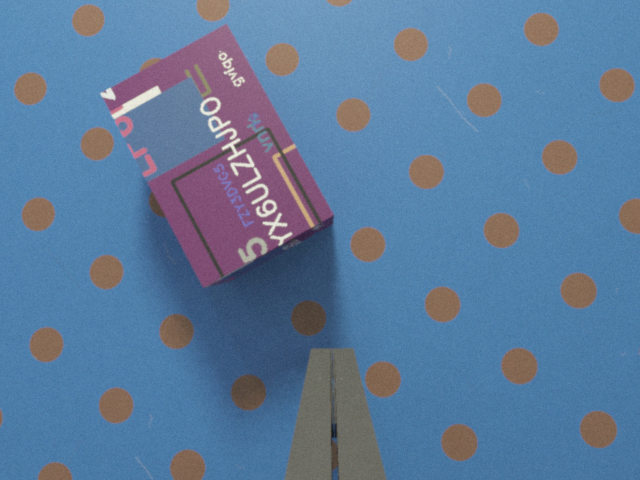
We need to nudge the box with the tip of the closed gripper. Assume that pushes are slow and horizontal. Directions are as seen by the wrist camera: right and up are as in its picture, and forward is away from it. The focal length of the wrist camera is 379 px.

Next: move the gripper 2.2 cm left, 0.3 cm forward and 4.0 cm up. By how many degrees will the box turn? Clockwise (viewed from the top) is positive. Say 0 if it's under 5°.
0

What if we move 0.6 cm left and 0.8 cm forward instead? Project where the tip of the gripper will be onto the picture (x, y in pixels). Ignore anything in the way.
(313, 347)

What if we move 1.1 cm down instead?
(332, 387)

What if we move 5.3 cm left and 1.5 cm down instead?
(175, 398)
